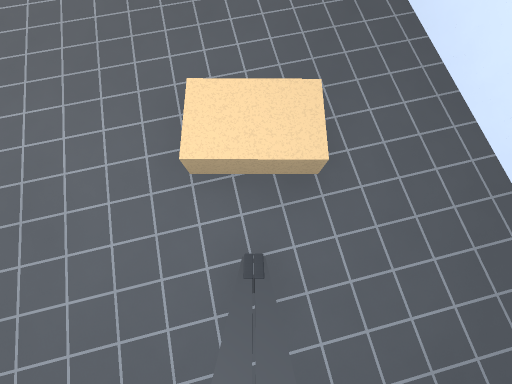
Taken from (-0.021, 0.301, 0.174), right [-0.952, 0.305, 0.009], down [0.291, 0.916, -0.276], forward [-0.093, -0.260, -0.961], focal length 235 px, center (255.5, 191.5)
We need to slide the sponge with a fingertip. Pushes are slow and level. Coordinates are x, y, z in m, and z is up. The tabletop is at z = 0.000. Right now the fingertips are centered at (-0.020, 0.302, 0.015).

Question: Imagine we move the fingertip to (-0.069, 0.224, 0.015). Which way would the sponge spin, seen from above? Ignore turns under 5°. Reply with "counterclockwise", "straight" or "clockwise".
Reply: counterclockwise
